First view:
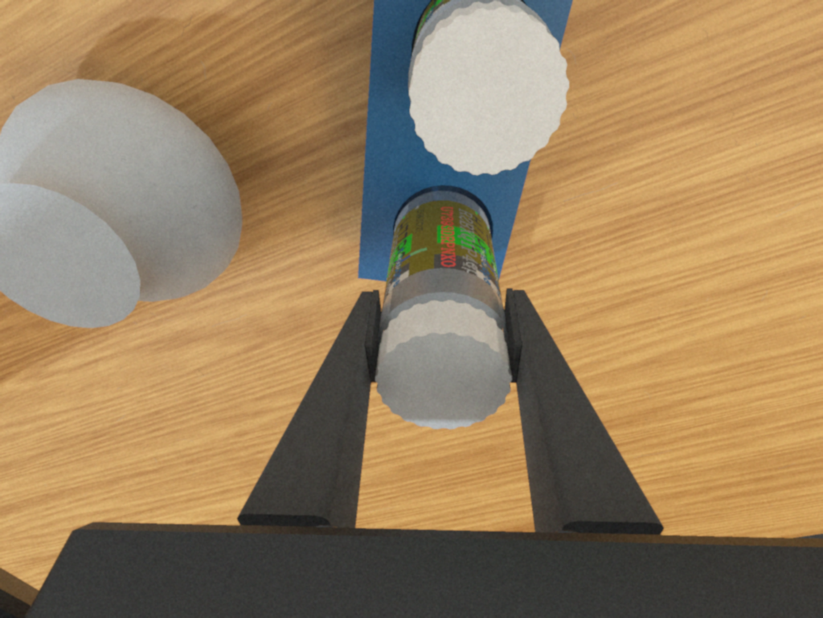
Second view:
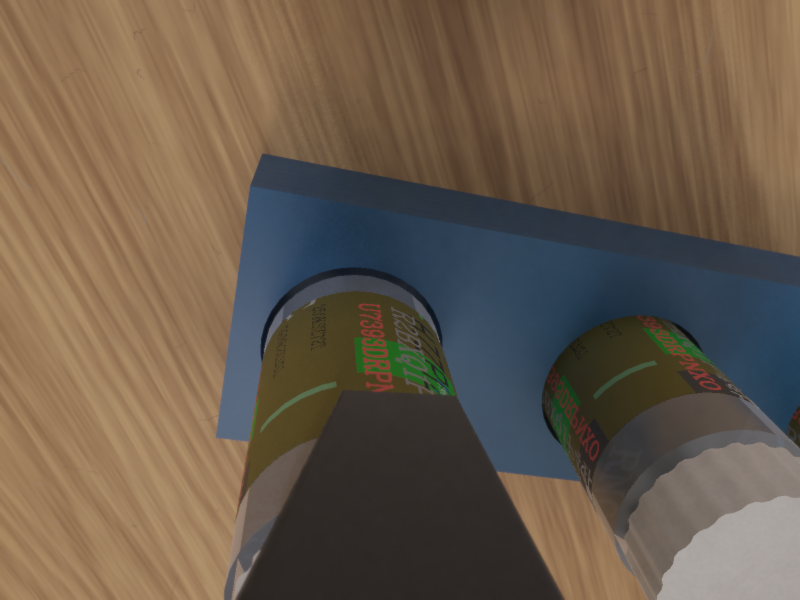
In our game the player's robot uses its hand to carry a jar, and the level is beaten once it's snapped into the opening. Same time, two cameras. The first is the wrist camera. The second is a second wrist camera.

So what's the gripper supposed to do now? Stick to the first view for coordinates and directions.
It's lined up and straight, so slide it straight in.
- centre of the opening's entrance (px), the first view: (442, 232)
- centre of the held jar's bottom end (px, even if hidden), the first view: (441, 232)
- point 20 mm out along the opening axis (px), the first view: (443, 261)
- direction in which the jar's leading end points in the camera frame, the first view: [0.05, -0.59, 0.80]
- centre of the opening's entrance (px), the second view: (352, 351)
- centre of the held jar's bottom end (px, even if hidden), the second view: (352, 350)
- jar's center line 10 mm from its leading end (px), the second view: (354, 376)
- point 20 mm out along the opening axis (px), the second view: (356, 407)
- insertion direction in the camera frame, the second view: [-0.10, -0.41, 0.91]
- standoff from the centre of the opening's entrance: 0 mm
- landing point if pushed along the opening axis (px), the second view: (352, 350)
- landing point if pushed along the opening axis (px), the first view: (441, 232)
